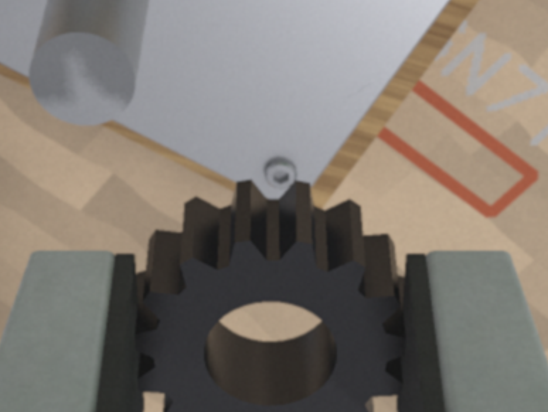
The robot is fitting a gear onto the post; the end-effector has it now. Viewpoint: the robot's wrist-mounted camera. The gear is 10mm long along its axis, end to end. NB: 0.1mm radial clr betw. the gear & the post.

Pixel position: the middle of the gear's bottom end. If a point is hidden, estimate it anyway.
(270, 291)

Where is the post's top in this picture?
(82, 79)

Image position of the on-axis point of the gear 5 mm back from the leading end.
(270, 323)

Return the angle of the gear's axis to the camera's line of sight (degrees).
37°

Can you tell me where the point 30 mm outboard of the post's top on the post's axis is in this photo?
(49, 234)

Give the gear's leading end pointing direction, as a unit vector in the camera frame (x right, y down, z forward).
[0.00, -0.63, 0.78]

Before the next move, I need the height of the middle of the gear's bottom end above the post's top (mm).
35.9 mm

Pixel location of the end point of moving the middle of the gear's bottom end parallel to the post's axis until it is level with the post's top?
(276, 99)

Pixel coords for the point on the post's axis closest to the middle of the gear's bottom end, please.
(42, 269)
